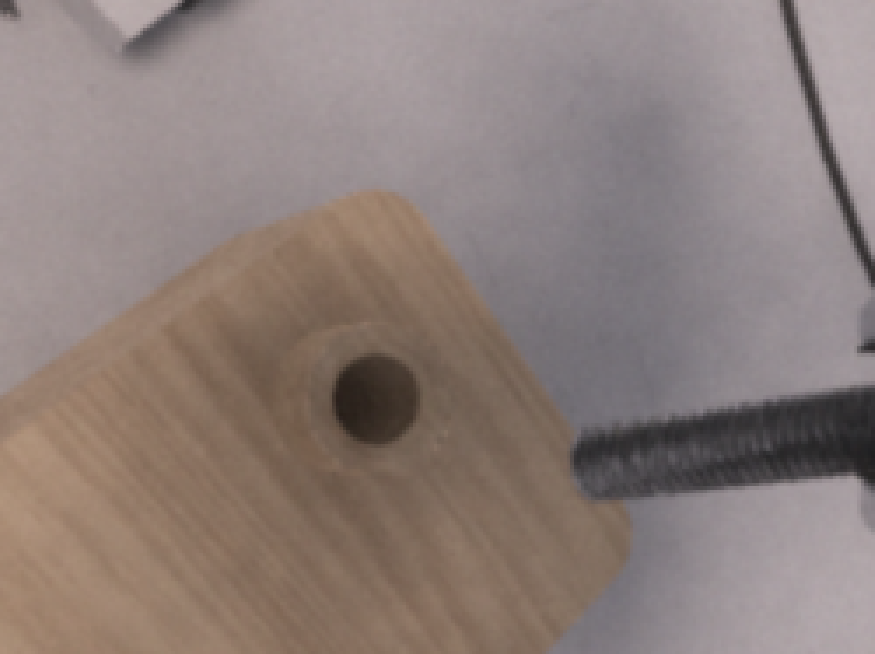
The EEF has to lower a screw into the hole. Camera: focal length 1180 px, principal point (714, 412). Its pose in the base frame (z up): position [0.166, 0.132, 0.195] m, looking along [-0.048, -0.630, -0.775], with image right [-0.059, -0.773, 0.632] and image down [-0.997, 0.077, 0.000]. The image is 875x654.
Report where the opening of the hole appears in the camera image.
(383, 399)
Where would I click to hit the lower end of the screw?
(591, 463)
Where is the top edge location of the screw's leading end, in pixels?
(589, 425)
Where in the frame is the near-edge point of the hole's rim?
(338, 397)
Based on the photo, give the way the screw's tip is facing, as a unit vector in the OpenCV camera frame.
[-0.84, 0.12, 0.52]
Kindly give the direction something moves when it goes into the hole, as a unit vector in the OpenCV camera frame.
[-0.63, 0.00, 0.77]
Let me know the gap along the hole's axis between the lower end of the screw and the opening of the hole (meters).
0.010 m
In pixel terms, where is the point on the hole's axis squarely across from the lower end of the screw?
(414, 398)
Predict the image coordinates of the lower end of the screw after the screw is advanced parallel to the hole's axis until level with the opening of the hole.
(556, 461)
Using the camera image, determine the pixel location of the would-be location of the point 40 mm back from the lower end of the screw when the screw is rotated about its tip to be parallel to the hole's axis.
(770, 474)
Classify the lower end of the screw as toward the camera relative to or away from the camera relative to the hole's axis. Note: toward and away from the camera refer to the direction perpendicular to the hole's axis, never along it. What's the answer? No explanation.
away
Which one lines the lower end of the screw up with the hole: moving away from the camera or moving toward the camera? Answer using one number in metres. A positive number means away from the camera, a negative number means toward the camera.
-0.029
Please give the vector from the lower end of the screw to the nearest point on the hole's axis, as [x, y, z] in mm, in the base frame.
[11.6, 27.6, 0.0]
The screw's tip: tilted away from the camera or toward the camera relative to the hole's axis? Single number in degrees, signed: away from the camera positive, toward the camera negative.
-19
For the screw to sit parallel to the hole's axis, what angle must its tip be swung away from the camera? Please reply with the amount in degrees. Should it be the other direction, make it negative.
19
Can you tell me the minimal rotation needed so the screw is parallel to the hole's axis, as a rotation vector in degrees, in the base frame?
[-19, -6, 0]
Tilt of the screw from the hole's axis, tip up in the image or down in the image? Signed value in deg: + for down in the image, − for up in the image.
8
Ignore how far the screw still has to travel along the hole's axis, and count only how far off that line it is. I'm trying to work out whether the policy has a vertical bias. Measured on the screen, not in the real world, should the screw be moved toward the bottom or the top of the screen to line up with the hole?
Top
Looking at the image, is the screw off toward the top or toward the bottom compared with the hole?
It's off toward the bottom of the image.
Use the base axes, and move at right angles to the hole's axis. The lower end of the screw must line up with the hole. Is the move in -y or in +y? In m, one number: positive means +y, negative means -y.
0.028
